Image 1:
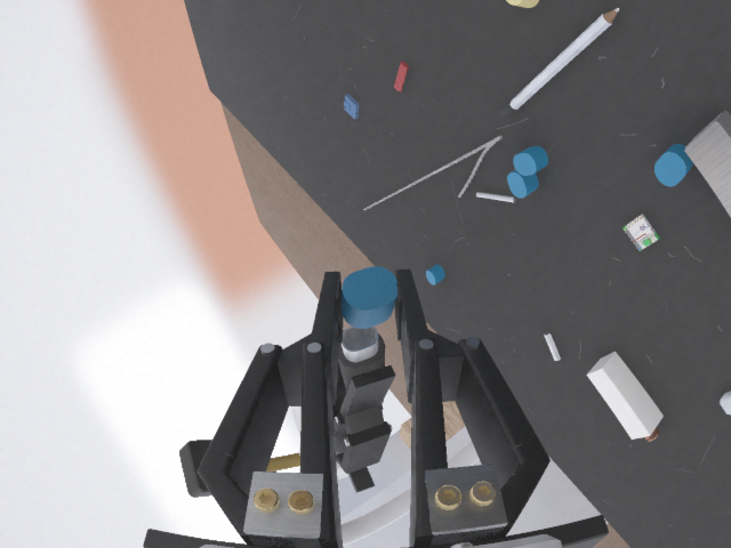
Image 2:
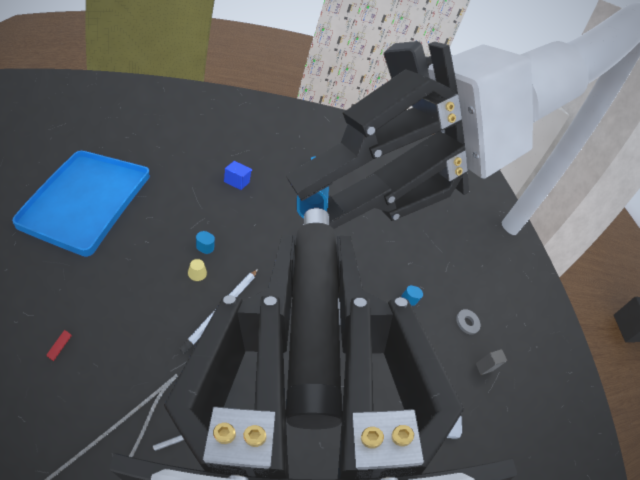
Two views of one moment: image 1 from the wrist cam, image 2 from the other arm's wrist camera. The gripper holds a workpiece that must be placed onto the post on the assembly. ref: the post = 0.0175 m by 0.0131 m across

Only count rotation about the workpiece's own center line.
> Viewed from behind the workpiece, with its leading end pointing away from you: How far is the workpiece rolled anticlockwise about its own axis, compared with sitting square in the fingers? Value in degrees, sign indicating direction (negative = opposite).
21
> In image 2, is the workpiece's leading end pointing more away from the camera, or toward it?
Toward
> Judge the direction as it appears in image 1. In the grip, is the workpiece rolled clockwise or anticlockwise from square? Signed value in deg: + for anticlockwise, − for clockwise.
21
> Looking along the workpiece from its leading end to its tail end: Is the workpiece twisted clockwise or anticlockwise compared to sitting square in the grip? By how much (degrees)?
Clockwise, 21°
